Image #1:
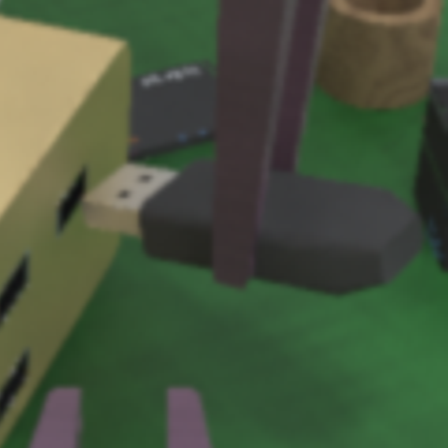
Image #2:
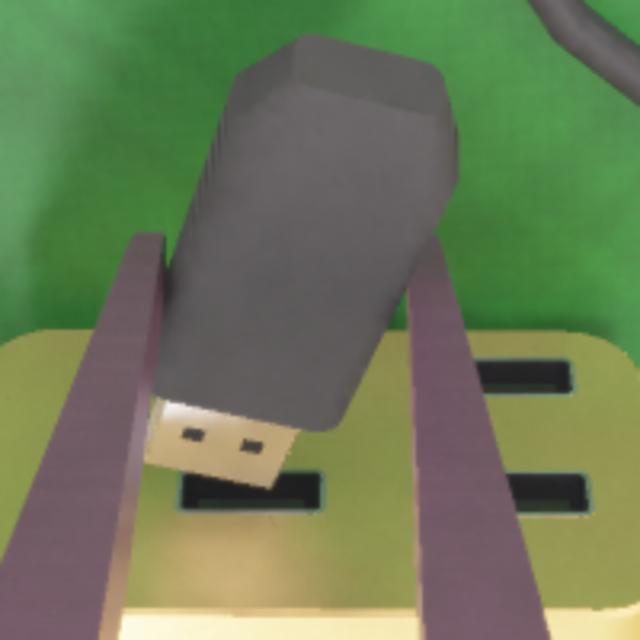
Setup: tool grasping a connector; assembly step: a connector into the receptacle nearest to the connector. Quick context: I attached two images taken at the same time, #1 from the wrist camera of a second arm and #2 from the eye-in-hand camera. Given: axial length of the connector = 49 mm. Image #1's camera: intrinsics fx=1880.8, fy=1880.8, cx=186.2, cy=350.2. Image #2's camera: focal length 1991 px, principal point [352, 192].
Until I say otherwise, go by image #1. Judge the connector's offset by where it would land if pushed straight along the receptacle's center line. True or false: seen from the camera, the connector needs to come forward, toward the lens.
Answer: True
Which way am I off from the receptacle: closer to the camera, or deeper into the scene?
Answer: Deeper into the scene.
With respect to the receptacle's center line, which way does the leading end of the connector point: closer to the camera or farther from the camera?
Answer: Farther
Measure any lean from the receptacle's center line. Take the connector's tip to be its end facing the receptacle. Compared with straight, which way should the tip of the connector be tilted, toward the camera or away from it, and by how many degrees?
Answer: Toward the camera, 21°
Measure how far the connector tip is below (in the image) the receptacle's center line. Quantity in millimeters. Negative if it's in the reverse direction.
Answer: -2
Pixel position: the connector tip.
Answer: [105, 194]
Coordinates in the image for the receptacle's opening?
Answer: [71, 200]
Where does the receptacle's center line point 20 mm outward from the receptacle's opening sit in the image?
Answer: [202, 228]
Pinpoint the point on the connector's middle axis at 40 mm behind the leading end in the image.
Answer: [341, 238]
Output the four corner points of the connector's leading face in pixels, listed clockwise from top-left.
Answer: [79, 199], [126, 162], [131, 189], [84, 226]
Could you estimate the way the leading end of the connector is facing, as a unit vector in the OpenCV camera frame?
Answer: [-0.83, -0.19, 0.53]
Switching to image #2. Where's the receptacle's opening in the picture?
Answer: [251, 491]
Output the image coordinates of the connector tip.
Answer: [209, 456]
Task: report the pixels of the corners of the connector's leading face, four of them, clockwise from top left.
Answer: [147, 423], [275, 449], [272, 490], [141, 463]
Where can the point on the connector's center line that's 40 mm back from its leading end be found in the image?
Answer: [333, 159]
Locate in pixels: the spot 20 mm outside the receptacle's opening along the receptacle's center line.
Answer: [245, 316]
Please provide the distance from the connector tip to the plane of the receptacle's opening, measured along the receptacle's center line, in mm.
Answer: 4 mm
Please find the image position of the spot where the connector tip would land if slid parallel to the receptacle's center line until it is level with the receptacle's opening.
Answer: [211, 490]
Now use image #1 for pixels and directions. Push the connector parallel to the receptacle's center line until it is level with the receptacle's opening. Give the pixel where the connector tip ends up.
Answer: [79, 188]
